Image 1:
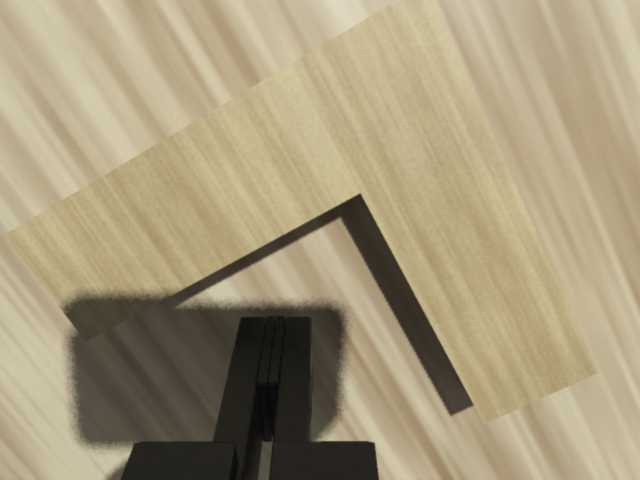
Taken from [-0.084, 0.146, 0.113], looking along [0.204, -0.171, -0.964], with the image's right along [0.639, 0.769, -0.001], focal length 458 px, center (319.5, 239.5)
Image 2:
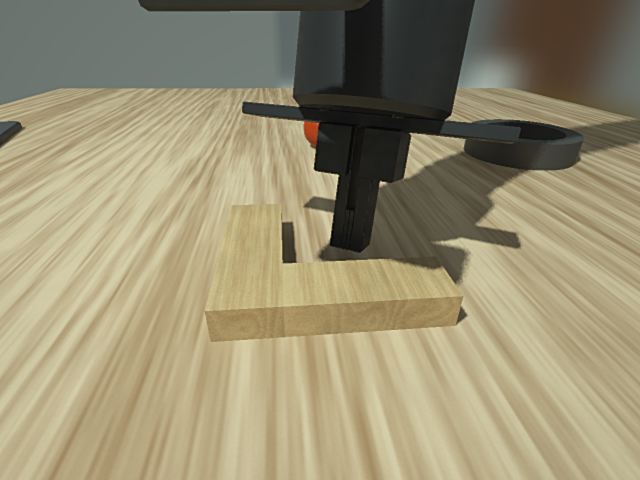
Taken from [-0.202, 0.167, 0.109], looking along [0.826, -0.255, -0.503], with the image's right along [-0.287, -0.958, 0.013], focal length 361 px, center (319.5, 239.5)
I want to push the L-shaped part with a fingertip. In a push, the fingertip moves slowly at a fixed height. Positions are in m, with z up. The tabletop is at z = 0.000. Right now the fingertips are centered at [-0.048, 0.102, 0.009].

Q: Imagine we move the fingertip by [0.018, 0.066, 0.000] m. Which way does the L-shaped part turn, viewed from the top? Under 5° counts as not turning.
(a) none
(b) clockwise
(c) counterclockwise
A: c

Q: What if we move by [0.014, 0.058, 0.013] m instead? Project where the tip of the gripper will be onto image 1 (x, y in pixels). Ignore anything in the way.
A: [523, 258]
